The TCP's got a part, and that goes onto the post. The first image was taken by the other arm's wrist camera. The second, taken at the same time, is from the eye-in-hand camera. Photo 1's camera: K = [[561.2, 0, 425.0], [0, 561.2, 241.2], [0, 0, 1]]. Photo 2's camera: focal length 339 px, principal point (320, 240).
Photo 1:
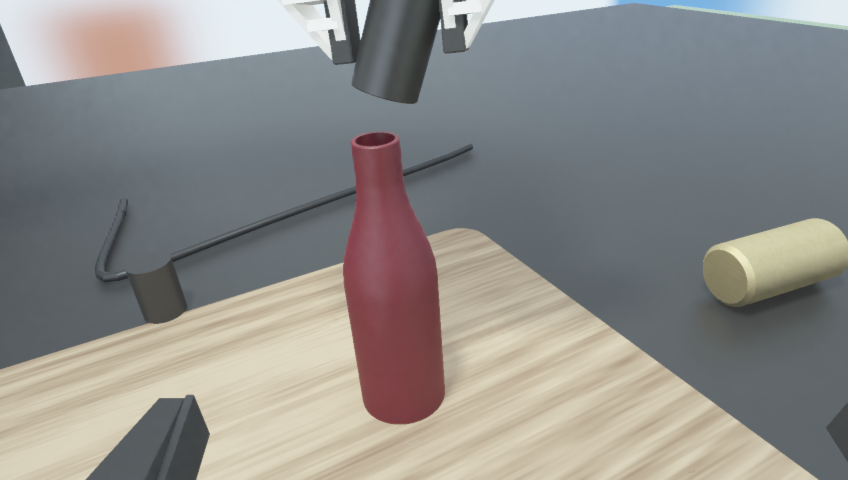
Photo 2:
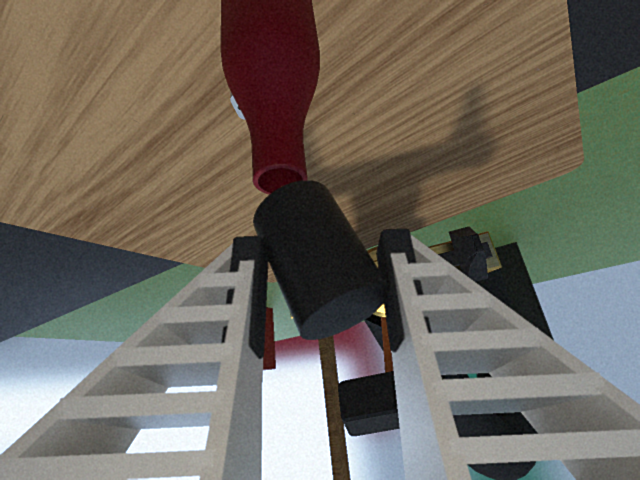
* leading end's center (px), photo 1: (384, 93)
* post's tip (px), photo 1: (375, 139)
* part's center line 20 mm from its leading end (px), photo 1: (402, 19)
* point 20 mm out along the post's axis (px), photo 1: (366, 67)
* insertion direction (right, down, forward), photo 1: [0.06, 0.87, 0.49]
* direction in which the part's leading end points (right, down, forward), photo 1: [-0.28, 0.88, 0.38]
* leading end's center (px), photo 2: (293, 211)
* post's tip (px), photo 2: (280, 181)
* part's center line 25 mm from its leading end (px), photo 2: (341, 303)
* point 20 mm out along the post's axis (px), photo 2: (285, 253)
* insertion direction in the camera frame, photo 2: [-0.11, -0.91, 0.41]
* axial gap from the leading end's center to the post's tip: 11.8 mm
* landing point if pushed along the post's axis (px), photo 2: (289, 169)
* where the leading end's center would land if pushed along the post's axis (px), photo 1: (388, 133)
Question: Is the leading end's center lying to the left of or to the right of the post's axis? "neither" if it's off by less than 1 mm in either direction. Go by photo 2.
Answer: right
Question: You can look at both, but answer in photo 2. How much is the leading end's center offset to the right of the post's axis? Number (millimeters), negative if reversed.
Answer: 2.5
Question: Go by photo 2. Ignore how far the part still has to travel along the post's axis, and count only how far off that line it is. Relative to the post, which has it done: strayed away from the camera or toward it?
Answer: toward
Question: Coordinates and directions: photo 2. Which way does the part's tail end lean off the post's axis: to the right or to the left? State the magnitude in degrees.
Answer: right, 17.7 degrees
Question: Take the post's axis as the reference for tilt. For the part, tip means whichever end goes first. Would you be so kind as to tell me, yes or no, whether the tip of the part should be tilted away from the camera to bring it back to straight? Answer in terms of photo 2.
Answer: No
